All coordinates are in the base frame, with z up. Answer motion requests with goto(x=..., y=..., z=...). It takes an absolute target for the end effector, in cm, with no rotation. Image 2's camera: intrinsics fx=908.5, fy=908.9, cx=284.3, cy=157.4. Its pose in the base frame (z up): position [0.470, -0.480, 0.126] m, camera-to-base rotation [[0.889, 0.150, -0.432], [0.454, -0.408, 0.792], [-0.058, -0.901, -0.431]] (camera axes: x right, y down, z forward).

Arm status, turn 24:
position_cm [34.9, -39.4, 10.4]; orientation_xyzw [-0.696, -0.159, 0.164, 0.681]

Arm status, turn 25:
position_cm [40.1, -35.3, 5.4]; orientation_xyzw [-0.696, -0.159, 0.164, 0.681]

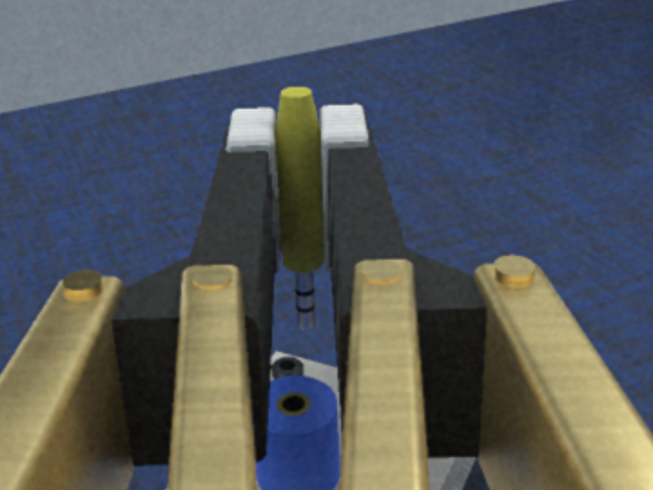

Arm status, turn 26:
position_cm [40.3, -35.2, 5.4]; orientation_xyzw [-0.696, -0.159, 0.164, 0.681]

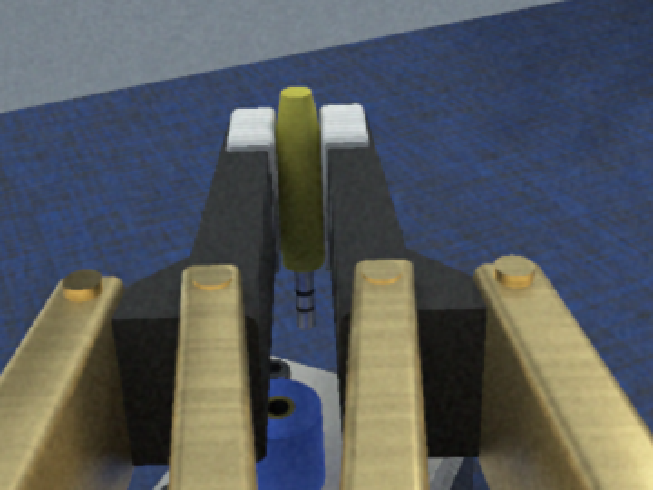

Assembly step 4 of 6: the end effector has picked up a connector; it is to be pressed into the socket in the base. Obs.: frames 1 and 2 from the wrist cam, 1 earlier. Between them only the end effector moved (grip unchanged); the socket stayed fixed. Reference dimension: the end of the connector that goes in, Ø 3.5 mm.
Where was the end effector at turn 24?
[34.9, -39.4, 10.4]
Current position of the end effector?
[40.3, -35.2, 5.4]
